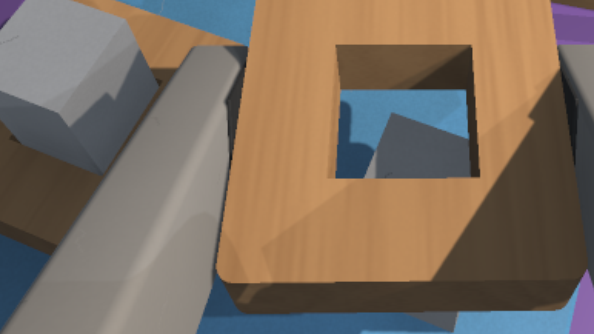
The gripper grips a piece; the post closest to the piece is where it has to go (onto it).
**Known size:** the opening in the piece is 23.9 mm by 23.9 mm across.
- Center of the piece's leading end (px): (403, 150)
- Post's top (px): (426, 186)
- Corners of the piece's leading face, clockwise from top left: (270, 23), (535, 23), (571, 310), (231, 314)
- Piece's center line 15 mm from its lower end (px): (403, 111)
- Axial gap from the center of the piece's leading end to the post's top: 0.0017 m
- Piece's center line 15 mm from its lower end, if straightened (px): (403, 112)
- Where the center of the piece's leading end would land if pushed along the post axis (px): (403, 154)
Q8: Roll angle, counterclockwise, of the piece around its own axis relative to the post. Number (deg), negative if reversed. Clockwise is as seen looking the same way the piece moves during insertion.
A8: 21
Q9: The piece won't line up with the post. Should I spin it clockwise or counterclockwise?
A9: Spin it 21° clockwise.
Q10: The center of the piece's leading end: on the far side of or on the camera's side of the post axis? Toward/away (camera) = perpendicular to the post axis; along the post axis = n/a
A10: Far side
